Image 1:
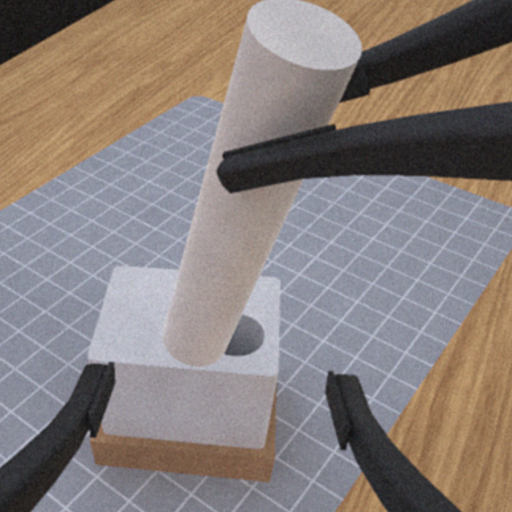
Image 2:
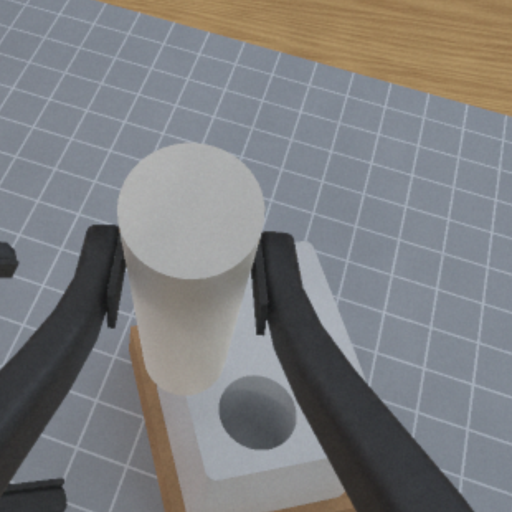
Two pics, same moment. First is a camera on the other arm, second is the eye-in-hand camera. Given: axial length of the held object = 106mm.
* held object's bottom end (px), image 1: [194, 338]
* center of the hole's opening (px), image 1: [235, 334]
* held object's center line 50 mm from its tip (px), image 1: [231, 237]
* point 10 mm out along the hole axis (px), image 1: [236, 315]
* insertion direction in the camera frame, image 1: [0.00, 0.64, 0.77]
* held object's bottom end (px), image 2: [184, 354]
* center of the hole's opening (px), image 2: [257, 411]
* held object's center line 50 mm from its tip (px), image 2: [186, 306]
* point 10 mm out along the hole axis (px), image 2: [263, 398]
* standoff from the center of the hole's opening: 0.018 m
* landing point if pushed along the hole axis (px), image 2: [178, 380]
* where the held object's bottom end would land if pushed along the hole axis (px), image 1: [194, 371]
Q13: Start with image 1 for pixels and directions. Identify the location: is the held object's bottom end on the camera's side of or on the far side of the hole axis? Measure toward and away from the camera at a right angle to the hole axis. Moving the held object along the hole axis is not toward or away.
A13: camera's side
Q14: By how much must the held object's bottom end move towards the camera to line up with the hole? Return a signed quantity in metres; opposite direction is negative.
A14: -0.020
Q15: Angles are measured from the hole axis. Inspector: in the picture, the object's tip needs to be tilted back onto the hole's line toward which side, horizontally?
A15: Right
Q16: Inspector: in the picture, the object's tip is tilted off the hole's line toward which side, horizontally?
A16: Left
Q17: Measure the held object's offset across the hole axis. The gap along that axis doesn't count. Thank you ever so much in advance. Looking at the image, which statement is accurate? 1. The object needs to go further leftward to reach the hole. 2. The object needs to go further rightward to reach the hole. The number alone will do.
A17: 2
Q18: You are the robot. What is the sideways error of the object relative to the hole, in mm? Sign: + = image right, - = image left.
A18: -15 mm
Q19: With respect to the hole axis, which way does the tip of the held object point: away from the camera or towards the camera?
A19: away
